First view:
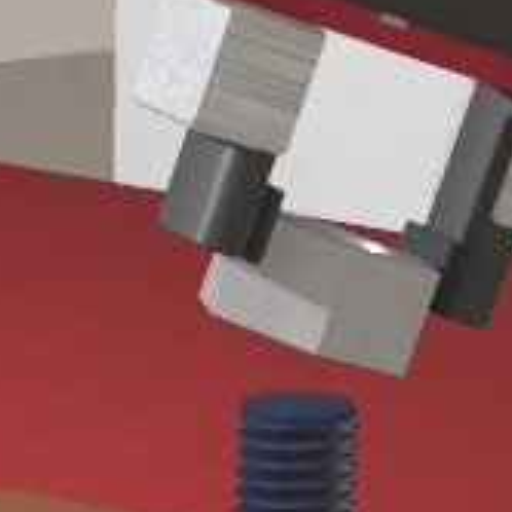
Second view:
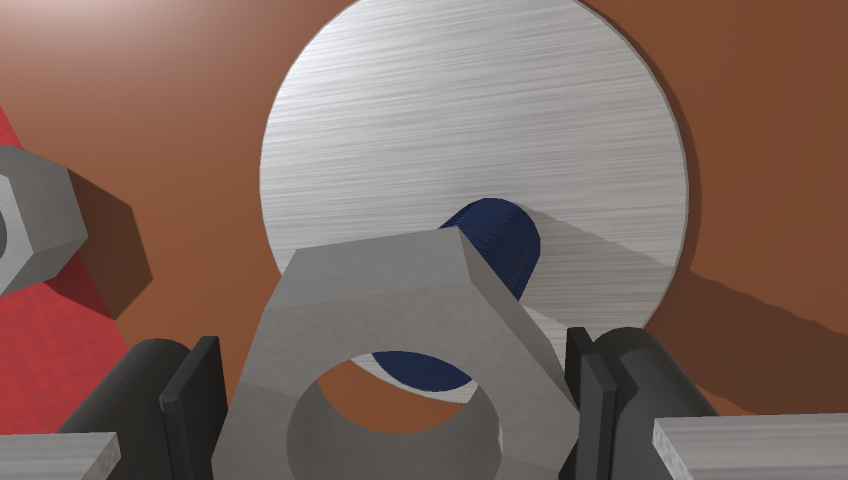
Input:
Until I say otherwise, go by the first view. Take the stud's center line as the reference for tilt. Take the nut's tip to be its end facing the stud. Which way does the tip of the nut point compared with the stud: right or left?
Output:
Left
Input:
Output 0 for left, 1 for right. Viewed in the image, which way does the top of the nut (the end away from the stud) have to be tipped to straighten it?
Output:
0
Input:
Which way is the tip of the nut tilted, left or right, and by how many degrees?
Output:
Left, 18 degrees
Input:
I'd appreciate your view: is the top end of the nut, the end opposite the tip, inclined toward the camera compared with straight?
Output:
No
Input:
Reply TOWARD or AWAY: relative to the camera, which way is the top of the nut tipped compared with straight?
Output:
AWAY
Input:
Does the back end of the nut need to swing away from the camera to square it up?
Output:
No
